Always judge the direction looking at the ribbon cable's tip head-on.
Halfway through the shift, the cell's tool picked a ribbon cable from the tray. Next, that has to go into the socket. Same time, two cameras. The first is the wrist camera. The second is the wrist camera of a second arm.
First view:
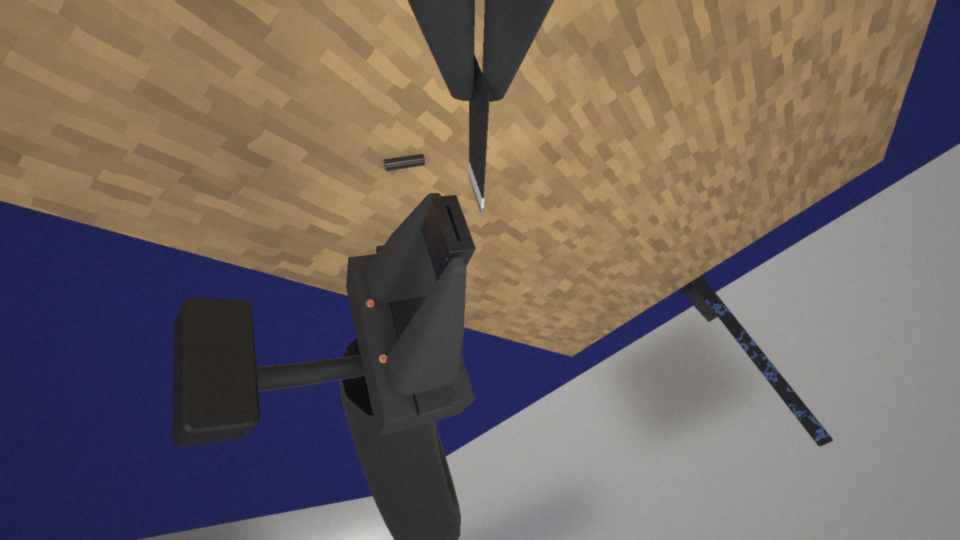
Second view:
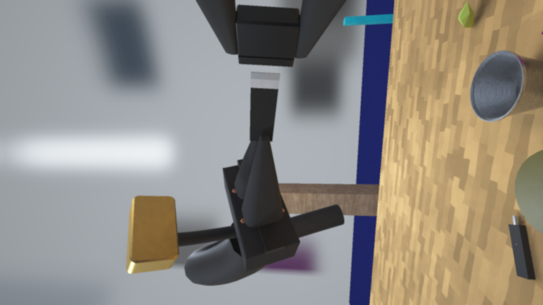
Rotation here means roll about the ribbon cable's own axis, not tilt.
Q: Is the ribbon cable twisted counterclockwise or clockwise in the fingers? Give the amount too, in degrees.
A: 17 degrees clockwise

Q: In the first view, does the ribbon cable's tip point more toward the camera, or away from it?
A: Away
